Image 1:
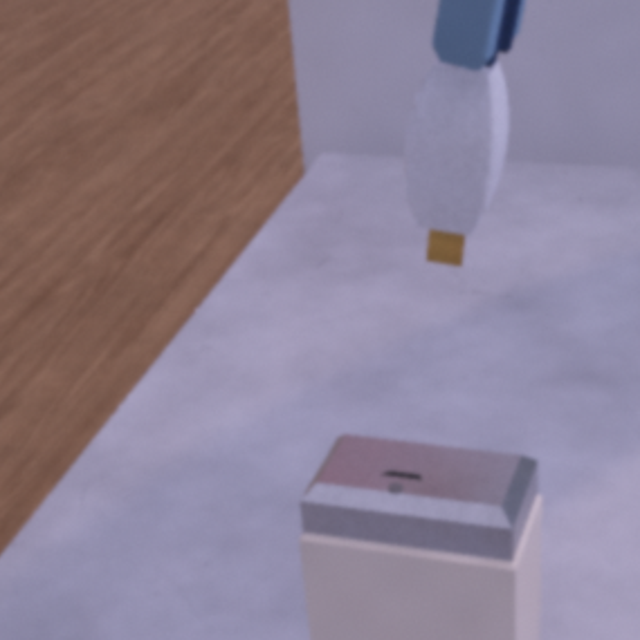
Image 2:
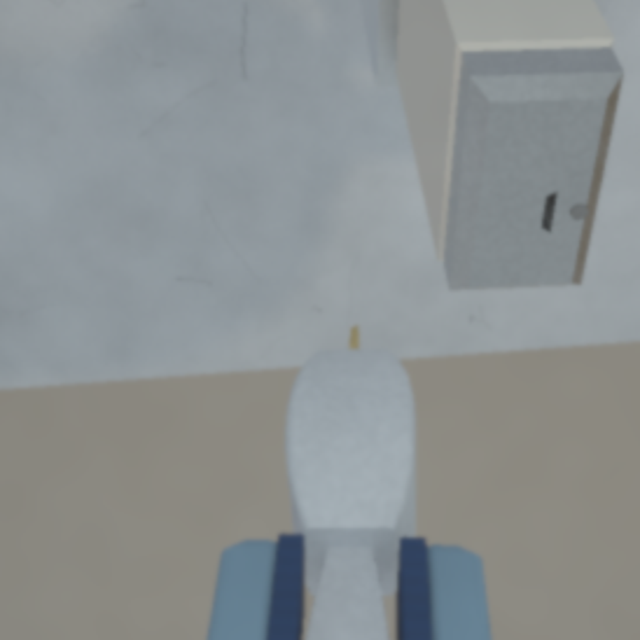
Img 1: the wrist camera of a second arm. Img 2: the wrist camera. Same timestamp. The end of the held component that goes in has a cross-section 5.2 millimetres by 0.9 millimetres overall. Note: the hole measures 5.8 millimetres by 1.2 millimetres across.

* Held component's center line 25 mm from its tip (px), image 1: [463, 84]
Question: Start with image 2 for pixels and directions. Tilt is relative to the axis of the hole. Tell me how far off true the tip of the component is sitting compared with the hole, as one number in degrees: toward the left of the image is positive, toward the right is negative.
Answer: -4°
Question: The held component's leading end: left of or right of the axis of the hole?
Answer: Left
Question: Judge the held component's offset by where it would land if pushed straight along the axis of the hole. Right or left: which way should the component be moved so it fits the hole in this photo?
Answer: right
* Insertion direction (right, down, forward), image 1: [0.05, 0.83, 0.56]
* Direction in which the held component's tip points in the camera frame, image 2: [0.02, -0.58, 0.81]
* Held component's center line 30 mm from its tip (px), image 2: [350, 585]
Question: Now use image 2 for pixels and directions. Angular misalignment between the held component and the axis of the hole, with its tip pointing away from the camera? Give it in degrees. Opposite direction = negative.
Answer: 8
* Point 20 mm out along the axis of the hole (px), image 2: [592, 332]
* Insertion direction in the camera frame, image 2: [-0.08, -0.67, 0.74]
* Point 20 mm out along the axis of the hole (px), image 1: [395, 344]
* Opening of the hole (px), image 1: [402, 475]
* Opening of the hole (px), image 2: [548, 212]
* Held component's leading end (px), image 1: [444, 263]
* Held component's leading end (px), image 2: [355, 344]
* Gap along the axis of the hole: 20.3 mm
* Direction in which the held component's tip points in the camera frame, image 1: [-0.09, 0.86, 0.50]
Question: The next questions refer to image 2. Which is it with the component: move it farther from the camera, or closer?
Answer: Move it farther from the camera, 6.2 mm.
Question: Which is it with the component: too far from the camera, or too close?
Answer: Too close to the camera, 6.2 mm.
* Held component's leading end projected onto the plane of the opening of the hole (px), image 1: [448, 387]
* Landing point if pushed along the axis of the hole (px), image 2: [339, 219]
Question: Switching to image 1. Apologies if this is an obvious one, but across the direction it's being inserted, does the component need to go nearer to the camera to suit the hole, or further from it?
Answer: nearer
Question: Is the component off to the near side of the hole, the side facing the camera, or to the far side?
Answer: far
